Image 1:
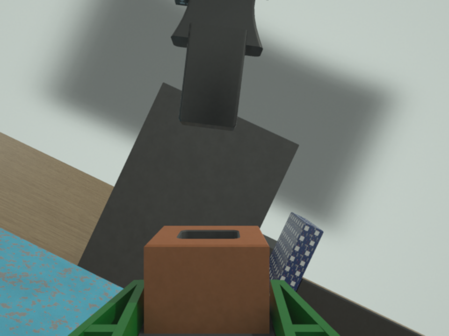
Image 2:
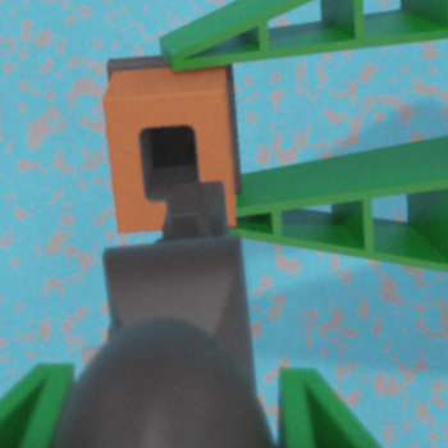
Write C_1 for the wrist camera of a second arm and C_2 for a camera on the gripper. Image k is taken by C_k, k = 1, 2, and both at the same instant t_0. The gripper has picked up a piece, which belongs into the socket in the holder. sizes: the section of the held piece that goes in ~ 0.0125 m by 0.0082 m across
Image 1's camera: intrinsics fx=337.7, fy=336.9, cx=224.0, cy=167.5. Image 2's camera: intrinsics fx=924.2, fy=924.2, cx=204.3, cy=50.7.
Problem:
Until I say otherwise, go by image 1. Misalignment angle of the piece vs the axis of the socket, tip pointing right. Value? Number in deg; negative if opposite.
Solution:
-7
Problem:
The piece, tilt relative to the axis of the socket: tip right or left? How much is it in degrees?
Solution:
7 degrees left
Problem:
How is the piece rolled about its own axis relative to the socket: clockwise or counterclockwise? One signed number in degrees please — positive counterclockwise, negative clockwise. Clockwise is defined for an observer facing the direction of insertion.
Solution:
1
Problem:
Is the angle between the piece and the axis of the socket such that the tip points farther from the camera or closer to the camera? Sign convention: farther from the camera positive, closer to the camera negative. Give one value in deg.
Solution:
0
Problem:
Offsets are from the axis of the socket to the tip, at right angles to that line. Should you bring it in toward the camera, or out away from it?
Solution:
Out away from it
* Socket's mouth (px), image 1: [209, 234]
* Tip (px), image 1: [207, 126]
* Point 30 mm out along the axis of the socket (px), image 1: [209, 111]
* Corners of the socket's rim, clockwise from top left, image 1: [182, 230], [237, 230], [239, 238], [177, 238]
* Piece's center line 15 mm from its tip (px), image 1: [215, 59]
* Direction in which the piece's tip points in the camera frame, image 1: [-0.12, 0.99, 0.01]
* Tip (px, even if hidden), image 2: [201, 219]
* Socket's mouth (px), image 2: [169, 164]
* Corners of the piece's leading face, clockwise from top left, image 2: [172, 185], [222, 180], [230, 254], [181, 258]
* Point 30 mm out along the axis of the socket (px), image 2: [158, 234]
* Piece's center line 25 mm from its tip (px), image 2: [195, 278]
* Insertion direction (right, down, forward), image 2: [0.02, -0.24, 0.97]
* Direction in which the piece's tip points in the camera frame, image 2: [0.03, -0.12, 0.99]
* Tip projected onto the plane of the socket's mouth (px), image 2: [205, 161]
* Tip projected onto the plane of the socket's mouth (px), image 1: [207, 240]
